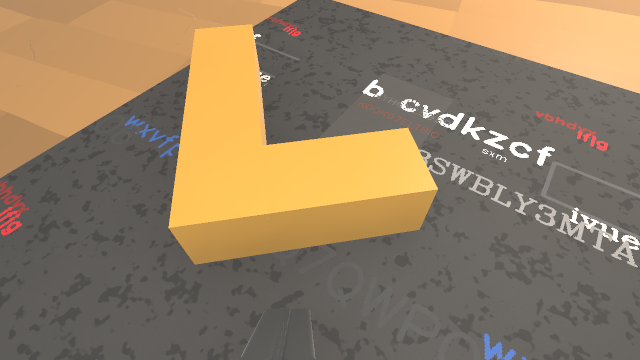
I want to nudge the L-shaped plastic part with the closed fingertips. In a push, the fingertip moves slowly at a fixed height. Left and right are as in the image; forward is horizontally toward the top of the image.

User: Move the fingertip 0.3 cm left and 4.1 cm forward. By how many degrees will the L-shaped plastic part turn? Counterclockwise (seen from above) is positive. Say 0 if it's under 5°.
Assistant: 0

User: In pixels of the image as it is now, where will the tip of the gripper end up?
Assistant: (287, 214)
